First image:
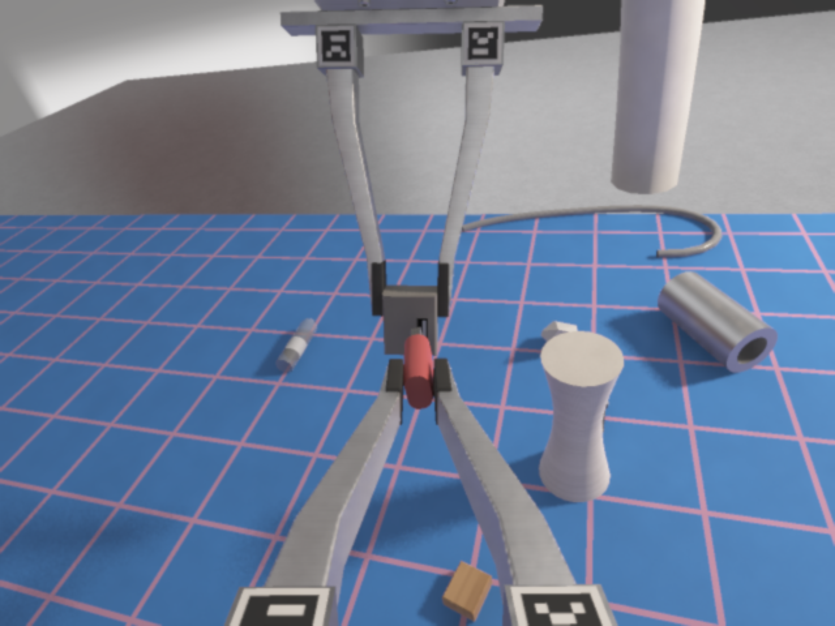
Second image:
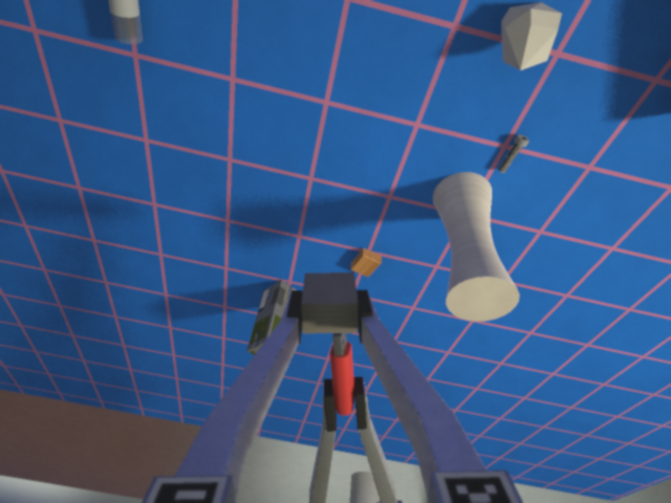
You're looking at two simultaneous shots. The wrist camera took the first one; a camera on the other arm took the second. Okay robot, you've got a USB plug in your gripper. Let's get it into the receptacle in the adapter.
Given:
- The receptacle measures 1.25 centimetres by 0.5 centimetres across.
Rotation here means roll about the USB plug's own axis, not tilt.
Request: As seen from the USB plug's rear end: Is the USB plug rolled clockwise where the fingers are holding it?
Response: No

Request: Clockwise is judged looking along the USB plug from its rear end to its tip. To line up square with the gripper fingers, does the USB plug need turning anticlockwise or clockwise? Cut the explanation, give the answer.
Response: Clockwise

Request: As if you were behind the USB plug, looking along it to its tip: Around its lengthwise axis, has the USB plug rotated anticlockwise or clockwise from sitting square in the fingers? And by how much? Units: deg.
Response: Anticlockwise, 12°

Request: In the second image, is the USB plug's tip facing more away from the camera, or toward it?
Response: Toward

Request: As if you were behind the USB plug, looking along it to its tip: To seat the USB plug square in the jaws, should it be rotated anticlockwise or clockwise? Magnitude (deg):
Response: Clockwise, 12°
